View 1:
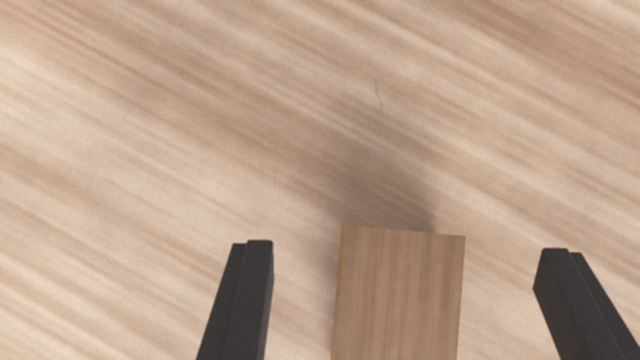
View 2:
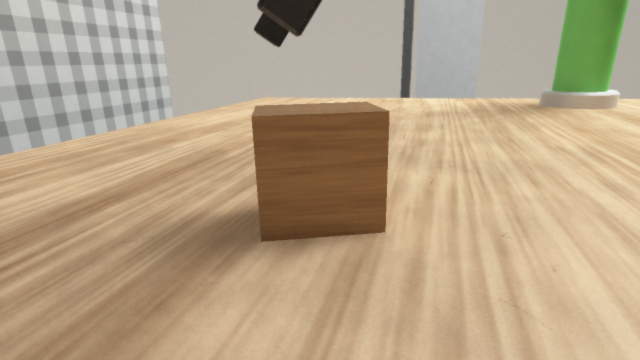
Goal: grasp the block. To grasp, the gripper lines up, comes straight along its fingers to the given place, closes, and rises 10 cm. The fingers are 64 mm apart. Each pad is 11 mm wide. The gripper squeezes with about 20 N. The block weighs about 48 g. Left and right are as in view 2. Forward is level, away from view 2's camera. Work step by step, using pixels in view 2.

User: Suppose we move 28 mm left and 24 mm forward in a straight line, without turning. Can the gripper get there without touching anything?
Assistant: Path of the gripper's tip: (270, 32) to (210, 38)
Height above the table: 75 mm to 75 mm
Nothing is in the way.
Answer: Yes.
